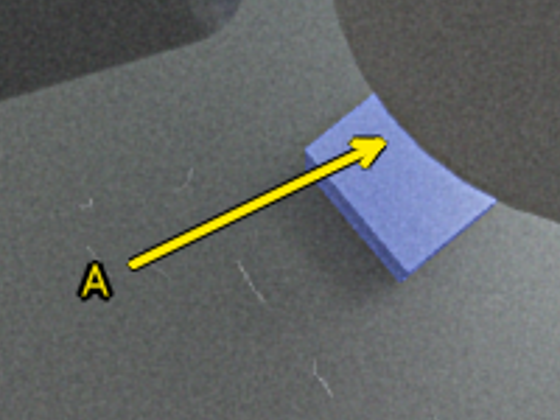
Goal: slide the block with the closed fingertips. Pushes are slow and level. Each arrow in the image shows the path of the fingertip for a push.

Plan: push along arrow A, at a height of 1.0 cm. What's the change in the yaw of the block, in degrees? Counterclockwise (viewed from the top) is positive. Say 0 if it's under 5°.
-43

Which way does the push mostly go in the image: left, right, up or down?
right

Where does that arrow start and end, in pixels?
From [132, 264] to [379, 143]
